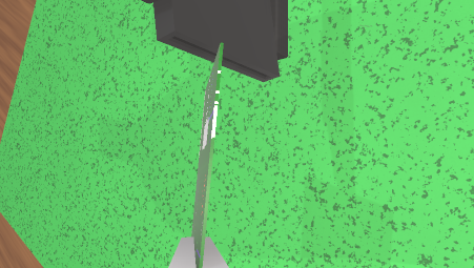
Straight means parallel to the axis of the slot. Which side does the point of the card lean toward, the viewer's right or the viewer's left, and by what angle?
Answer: The viewer's right, 11.8°

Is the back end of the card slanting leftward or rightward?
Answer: It slants leftward.

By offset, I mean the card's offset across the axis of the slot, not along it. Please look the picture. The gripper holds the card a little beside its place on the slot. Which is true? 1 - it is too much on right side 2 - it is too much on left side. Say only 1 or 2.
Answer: 2

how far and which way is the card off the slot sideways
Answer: 5.0 mm left

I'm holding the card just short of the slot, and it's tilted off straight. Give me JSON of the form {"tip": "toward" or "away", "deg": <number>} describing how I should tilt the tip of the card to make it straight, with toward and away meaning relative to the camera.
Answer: {"tip": "away", "deg": 4.7}

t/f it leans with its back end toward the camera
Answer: false

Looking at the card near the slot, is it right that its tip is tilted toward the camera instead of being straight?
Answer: Yes

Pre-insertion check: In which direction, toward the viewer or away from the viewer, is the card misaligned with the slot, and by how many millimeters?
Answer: Toward the viewer, 7.1 mm

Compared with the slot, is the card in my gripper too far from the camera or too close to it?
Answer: It's too close to the camera.
